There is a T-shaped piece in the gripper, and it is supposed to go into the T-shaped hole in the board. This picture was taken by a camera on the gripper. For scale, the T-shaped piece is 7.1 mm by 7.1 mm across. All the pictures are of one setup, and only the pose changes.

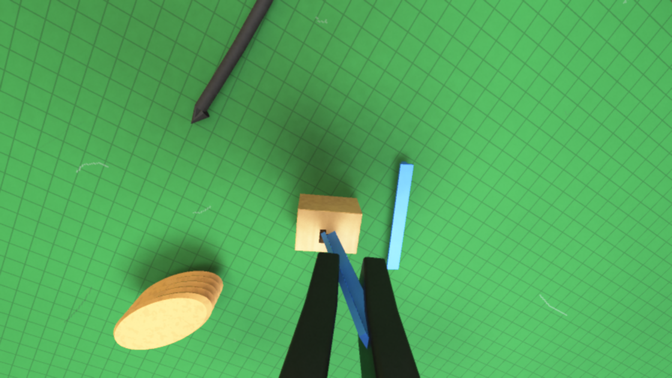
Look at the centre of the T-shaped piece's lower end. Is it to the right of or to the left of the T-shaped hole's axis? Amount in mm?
1.5 mm right

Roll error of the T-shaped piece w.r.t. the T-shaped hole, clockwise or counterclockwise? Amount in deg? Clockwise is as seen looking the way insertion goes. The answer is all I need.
31.6° counterclockwise
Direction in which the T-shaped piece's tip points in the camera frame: [-0.24, -0.33, 0.91]

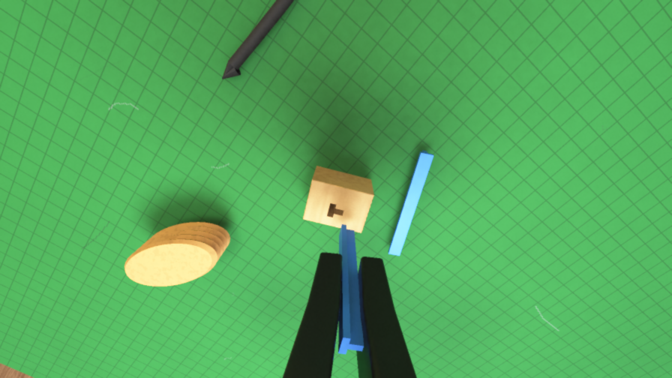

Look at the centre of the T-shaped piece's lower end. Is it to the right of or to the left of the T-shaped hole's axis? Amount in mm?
6.4 mm right

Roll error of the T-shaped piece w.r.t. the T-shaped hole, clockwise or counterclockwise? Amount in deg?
2.8° counterclockwise
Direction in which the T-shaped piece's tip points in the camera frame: [0.00, -0.41, 0.91]

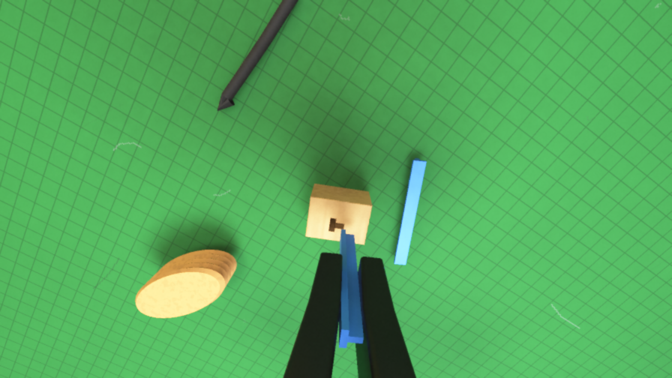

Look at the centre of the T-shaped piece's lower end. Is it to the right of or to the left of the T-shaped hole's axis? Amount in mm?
5.6 mm right

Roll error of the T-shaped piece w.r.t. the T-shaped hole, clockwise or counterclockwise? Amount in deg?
2.2° counterclockwise
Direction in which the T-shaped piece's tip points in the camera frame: [0.00, -0.33, 0.94]

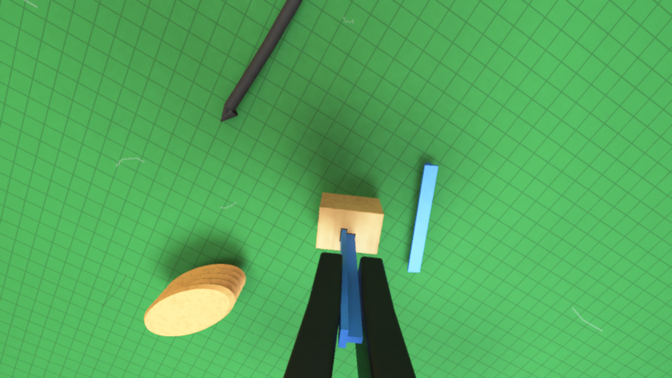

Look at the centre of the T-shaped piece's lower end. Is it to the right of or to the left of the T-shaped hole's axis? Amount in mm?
0.0 mm

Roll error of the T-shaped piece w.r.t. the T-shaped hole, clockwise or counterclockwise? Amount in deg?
0.0°
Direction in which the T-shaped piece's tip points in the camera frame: [0.01, -0.33, 0.94]

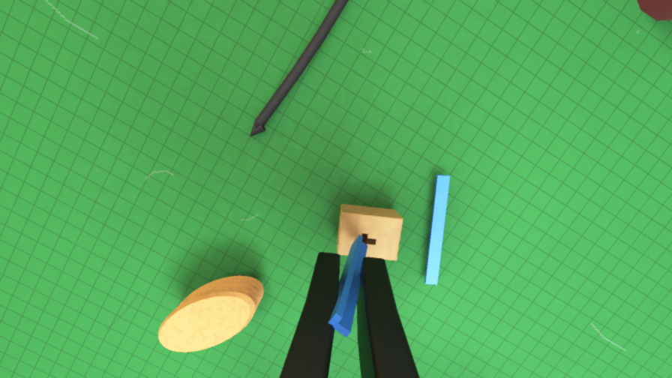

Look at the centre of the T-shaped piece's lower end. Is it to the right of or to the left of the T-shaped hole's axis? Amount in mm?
4.1 mm left

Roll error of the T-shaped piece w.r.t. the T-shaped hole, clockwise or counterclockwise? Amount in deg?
27.7° clockwise
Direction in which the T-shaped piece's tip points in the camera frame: [0.17, -0.21, 0.96]
